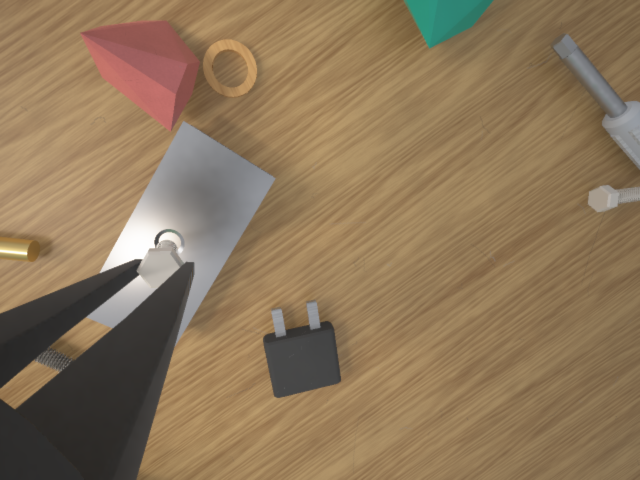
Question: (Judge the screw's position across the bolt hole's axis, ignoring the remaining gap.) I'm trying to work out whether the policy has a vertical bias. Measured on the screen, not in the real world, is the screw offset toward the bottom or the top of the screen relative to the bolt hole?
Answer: Bottom
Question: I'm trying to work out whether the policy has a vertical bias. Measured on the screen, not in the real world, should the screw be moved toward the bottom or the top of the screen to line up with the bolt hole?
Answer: Top
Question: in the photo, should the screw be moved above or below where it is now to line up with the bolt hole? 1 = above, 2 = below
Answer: 1
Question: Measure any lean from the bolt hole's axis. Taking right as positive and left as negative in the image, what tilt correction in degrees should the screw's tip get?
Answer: 8°
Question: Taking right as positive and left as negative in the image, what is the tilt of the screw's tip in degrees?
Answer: -8°
